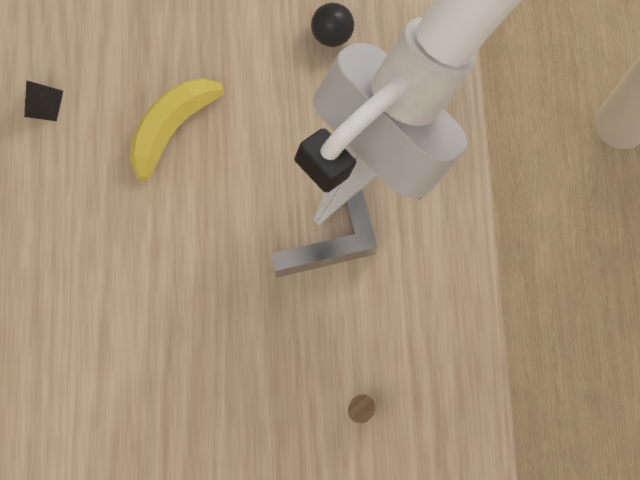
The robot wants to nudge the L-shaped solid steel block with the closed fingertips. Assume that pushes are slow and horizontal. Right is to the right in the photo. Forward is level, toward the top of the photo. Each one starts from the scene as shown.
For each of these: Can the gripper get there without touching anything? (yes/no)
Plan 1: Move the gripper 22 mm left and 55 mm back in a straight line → no
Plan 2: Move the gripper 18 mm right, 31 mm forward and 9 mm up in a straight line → yes
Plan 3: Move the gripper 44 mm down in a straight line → no
